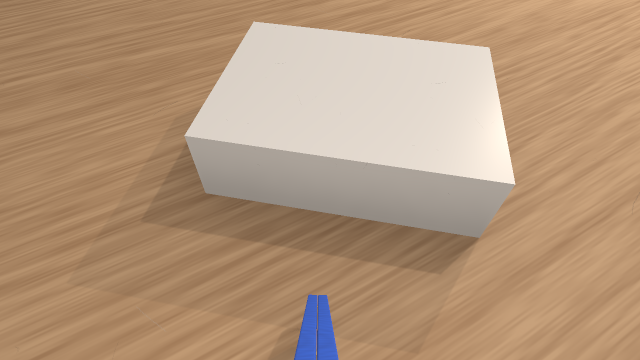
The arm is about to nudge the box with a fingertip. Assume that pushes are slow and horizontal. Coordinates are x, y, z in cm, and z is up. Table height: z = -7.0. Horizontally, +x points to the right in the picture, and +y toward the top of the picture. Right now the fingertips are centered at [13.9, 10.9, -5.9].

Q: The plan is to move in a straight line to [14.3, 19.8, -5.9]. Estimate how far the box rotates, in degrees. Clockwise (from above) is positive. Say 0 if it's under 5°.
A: 11

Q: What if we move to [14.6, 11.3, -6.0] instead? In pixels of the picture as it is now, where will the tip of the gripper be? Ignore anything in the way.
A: [335, 299]

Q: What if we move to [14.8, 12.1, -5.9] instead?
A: [340, 278]

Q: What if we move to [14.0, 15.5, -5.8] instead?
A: [320, 207]
